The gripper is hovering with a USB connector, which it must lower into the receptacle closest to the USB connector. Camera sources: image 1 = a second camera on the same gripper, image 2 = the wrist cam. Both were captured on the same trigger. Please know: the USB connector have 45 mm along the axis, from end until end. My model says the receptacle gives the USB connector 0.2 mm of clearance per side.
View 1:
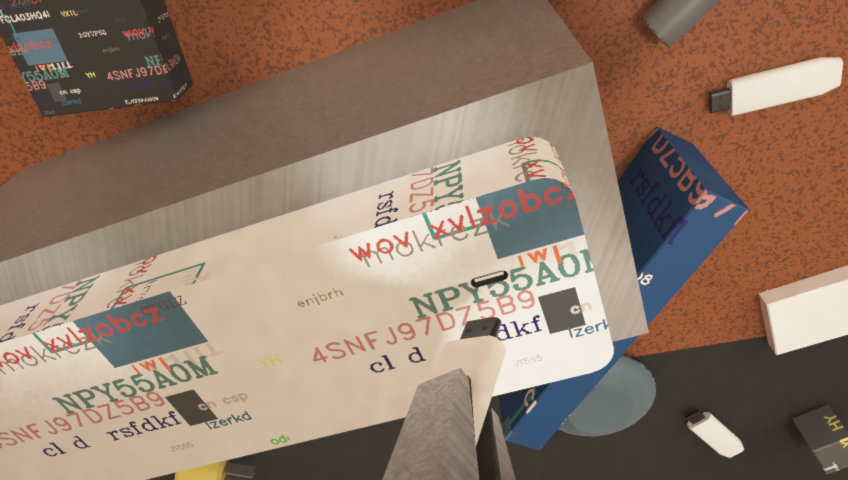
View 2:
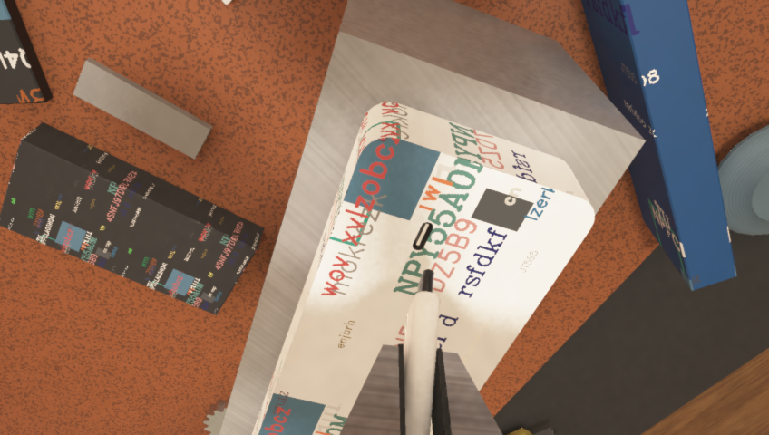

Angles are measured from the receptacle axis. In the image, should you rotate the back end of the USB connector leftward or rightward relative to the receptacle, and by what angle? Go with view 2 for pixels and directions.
Rightward, 9°
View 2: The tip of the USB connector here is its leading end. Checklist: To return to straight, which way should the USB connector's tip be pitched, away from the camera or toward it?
The tip should be pitched 18° away from the camera.
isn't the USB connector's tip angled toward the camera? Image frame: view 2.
yes
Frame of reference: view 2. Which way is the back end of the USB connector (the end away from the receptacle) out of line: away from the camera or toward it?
Away from the camera
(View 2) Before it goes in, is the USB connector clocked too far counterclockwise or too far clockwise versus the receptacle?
counterclockwise
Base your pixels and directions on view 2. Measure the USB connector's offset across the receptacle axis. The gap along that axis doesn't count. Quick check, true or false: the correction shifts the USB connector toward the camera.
True
